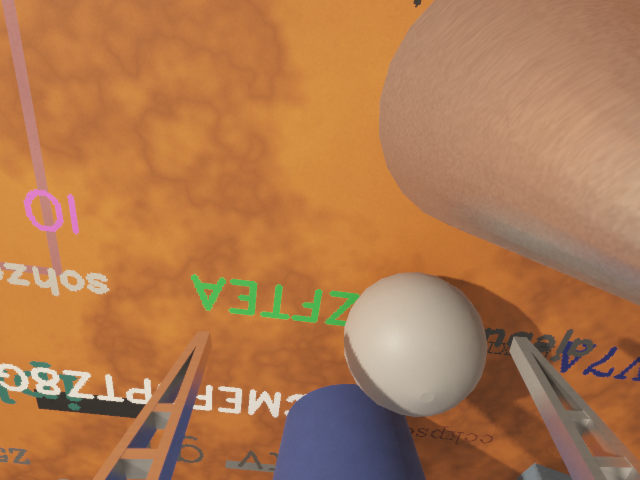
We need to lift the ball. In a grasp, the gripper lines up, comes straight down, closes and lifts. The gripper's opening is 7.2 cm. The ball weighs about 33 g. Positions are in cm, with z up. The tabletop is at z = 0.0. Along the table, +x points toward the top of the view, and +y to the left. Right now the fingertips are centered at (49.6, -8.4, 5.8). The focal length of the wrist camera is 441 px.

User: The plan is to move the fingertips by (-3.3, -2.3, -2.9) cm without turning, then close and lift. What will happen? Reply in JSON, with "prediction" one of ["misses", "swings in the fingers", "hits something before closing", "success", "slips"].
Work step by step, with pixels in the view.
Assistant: Open fingertips: (311, 354) and (527, 358)
Their height above the table: 2.9 cm
Way in: clear.
The fingers overlap it by 1.8 cm from their tips.
Width at the pads: 4.5 cm
Once gripped, the pads press on it about 10° from head-on.
Weight: about 33 g
Center of mass: (412, 341), 0.1 cm horizontally from the middle of where it's gripped
The pads can hold that.
Answer: {"prediction": "success"}

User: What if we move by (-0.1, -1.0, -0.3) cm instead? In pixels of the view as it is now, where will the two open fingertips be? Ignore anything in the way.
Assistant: (254, 333) and (546, 338)

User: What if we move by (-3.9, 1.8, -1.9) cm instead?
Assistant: (184, 389) and (408, 393)

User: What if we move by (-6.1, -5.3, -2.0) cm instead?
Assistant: (398, 434) and (606, 438)

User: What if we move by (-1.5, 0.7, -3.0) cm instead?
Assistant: (217, 310) and (444, 314)

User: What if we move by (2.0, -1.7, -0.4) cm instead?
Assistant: (280, 260) and (601, 265)

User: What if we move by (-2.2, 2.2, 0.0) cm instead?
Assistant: (137, 402) and (408, 406)

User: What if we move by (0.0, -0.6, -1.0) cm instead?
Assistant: (243, 313) and (521, 317)
